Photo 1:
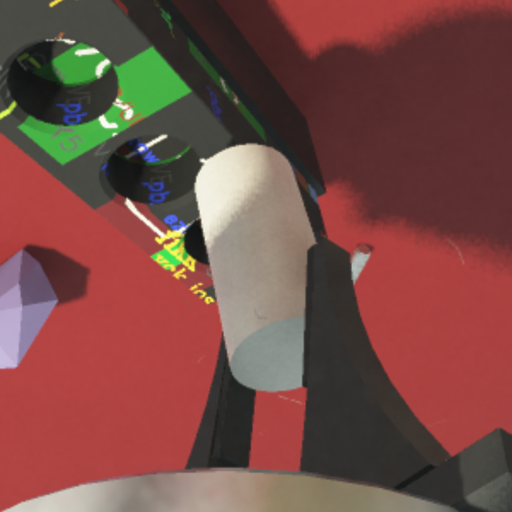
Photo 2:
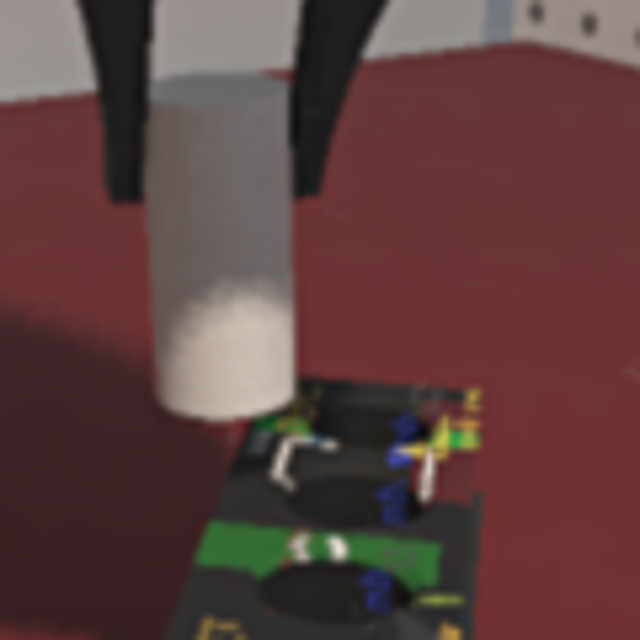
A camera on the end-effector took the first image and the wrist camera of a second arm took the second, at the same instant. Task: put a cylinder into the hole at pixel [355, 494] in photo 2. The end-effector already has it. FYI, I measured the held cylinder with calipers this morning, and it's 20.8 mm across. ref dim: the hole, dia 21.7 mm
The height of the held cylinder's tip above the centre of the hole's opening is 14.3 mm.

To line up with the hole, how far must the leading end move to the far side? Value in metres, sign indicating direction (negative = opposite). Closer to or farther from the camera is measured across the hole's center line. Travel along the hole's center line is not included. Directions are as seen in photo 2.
-0.0038

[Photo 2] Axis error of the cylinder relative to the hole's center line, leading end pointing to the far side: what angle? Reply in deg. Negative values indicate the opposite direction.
1.0

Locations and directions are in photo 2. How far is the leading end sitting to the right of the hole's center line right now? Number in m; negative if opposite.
-0.0206

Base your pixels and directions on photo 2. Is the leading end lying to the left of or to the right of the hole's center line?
left

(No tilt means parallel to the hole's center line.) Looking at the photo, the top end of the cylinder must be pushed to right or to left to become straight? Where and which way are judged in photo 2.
right

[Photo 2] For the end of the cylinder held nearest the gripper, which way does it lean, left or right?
left
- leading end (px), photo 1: (244, 183)
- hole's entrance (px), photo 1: (154, 175)
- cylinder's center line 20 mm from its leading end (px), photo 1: (262, 251)
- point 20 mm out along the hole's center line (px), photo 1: (160, 241)
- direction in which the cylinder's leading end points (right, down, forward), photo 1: [-0.22, -0.69, 0.69]
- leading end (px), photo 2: (226, 391)
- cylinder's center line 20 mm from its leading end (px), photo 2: (220, 263)
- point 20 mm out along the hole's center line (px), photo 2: (364, 371)
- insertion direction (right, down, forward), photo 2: [-0.04, 0.88, 0.48]
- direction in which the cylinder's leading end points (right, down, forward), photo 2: [0.03, 0.87, 0.50]
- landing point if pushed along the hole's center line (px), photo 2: (223, 477)
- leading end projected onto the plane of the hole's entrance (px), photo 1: (236, 137)
